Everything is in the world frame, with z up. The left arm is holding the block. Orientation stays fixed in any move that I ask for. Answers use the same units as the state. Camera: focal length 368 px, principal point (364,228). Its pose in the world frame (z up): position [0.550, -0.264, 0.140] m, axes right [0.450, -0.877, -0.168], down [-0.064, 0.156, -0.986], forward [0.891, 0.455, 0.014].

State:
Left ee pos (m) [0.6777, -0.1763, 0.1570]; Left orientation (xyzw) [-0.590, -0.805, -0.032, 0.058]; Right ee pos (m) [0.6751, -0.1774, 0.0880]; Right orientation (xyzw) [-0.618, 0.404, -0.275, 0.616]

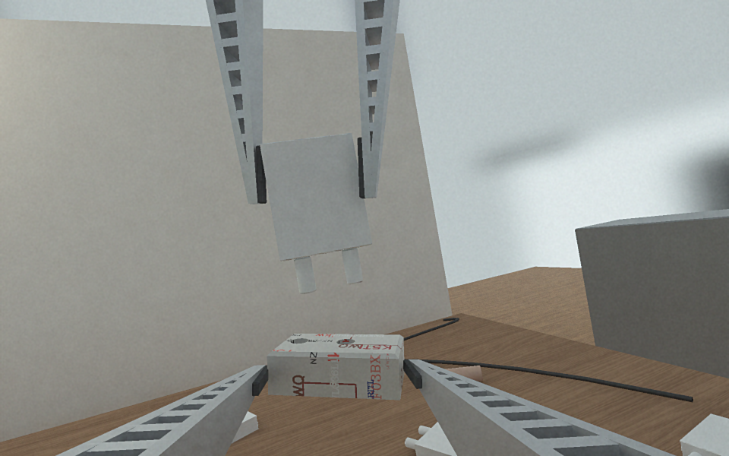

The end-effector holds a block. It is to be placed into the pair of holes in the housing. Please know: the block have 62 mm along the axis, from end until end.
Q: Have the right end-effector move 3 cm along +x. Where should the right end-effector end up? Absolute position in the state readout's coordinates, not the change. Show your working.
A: Now at [0.6751, -0.1774, 0.0880]
Move by [0.0300, 0.0000, 0.0000]
x: 0.6751 + 0.0300 = 0.7051
y: -0.1774 + 0.0000 = -0.1774
z: 0.0880 + 0.0000 = 0.0880
Answer: [0.7051, -0.1774, 0.0880]
